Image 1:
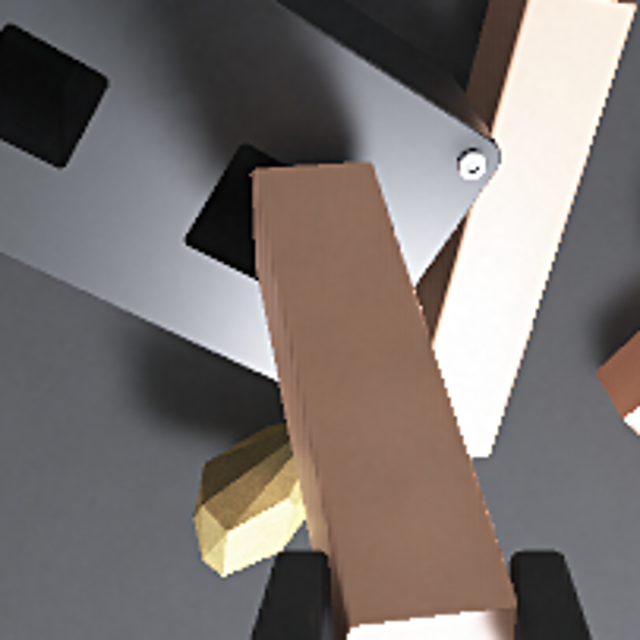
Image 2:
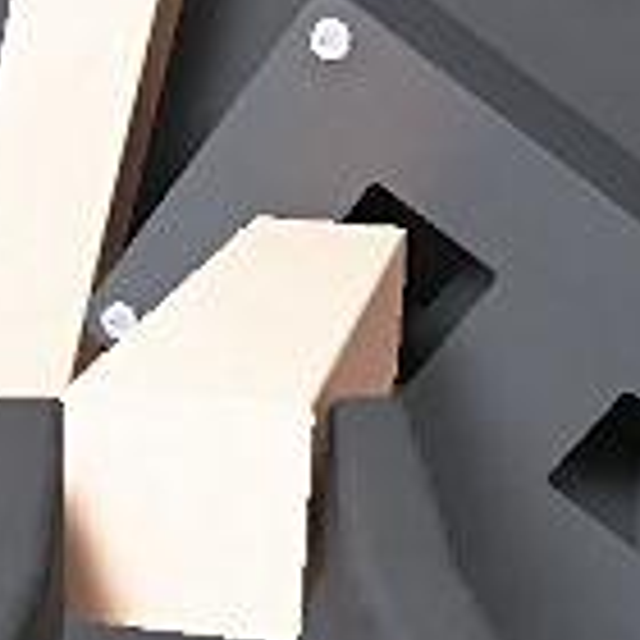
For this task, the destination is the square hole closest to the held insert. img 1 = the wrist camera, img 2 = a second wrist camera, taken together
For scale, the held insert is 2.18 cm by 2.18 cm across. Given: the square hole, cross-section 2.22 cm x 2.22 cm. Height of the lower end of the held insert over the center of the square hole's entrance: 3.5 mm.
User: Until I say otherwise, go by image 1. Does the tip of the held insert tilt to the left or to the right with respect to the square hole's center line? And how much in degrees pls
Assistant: 2 degrees right

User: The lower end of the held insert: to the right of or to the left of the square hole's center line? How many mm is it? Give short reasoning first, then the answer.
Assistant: Tip at [313, 218], square hole at [264, 221]
Gap along the axis ≈ 3.5 mm
Pushed straight in, it lands at [310, 210]
Its miss has a component of 47.2 px to the right
Scale that way ≈ 5.43 px/mm
Offset = 47.2 / 5.43 = 8.7 mm
Answer: 8.7 mm right

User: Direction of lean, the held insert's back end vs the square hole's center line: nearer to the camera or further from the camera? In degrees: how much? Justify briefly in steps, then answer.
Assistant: Tip at [313, 218]
50 mm back along its center line: [359, 397]
If it were straight, that would be at [363, 362]
The difference has a component of 33.5 px further from the camera
At about 5.41 px/mm, that's 33.5 / 5.41 = 6.2 mm
Its back end leans asin(6.2 / 50) = 7° that way, so its tip points nearer to the camera
Answer: 7 degrees further

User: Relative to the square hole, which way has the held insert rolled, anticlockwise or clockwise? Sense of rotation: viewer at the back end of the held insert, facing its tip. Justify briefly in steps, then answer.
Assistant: Across its tip, its midline runs from [253, 222] to [372, 214]
Matched to the square hole, that would run from [262, 192] to [361, 243]
So it's rolled about 34° anticlockwise
Answer: anticlockwise
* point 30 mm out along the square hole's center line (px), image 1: [286, 300]
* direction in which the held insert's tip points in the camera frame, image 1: [-0.19, -0.73, 0.65]
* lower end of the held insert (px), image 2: [324, 299]
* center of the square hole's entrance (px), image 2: [388, 287]
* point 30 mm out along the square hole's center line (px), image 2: [363, 358]
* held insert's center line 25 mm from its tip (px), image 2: [301, 334]
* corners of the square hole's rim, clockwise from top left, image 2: [373, 179], [500, 275], [403, 390], [280, 298]
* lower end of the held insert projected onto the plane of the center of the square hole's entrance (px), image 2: [328, 291]
